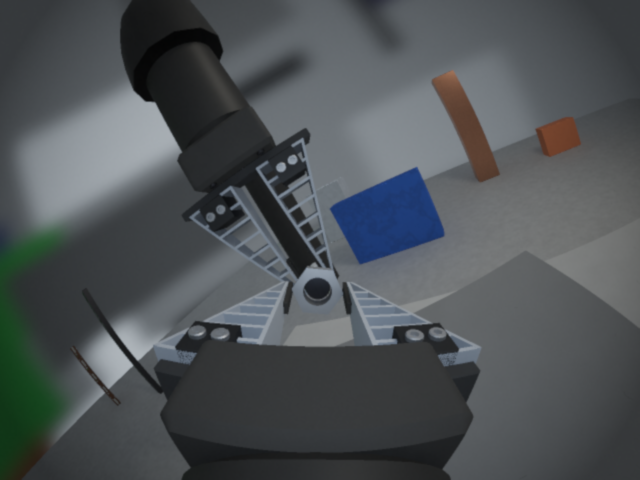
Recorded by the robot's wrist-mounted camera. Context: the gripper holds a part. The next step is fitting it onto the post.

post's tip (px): (317, 287)
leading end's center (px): (317, 287)
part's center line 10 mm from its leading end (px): (317, 290)
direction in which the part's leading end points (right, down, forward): [-0.01, 0.01, 1.00]
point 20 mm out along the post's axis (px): (317, 293)
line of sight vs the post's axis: 9.6 deg
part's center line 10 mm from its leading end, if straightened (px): (317, 290)
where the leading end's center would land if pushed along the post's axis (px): (317, 287)
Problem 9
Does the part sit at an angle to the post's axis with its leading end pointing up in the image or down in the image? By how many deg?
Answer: 0.0 deg
